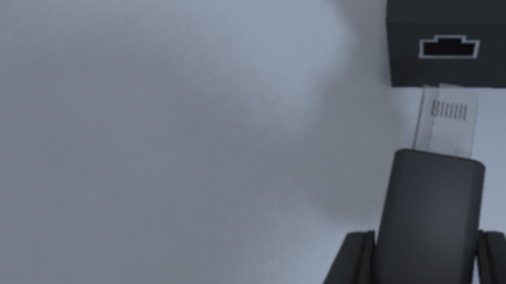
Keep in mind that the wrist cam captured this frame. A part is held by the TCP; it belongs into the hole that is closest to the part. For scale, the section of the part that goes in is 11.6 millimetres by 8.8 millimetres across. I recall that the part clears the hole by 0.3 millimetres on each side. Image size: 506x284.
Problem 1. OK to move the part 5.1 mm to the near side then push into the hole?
No. That move goes the wrong way. Swing the part's back end 10° right, pivoting on its tip. Shift the part 5.1 mm to the far side. Then guide it straight in.
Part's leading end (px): (451, 94)
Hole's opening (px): (448, 49)
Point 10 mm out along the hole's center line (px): (449, 88)
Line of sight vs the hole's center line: 62°
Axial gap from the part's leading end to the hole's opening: 13.7 mm
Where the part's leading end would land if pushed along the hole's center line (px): (449, 38)
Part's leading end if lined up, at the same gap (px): (449, 103)
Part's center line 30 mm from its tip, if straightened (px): (454, 244)
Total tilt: 10°
